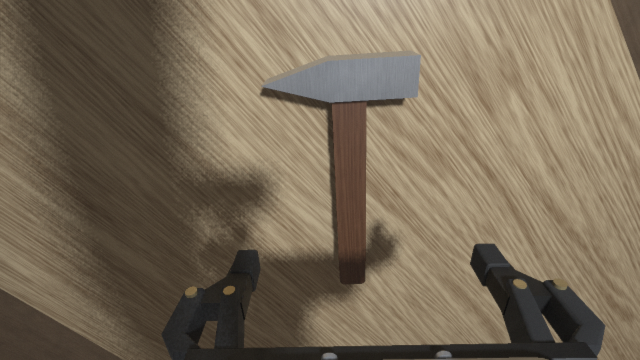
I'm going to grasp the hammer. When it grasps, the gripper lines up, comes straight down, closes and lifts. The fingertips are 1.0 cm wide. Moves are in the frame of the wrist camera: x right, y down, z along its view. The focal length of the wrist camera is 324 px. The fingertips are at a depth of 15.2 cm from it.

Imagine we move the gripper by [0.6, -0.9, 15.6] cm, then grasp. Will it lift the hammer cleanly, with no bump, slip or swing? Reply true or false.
false

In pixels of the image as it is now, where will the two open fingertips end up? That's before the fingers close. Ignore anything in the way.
[296, 210] and [400, 207]

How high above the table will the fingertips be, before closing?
0.7 cm

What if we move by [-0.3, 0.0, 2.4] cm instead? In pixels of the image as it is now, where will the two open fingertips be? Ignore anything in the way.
[262, 248] and [445, 243]

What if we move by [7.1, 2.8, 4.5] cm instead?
[389, 287] and [554, 283]

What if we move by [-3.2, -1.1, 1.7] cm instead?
[205, 231] and [394, 226]

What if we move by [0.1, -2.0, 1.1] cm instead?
[265, 215] and [463, 209]
